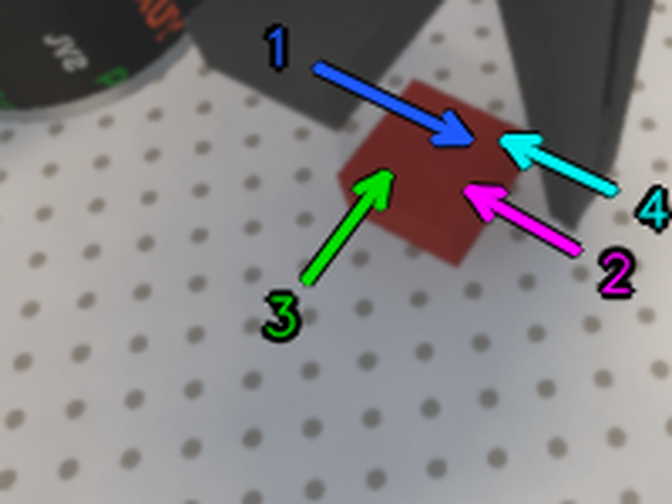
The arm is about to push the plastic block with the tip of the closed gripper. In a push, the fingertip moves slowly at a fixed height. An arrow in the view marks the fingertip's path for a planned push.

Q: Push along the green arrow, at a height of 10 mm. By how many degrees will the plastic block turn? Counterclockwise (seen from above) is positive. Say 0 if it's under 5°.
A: -23
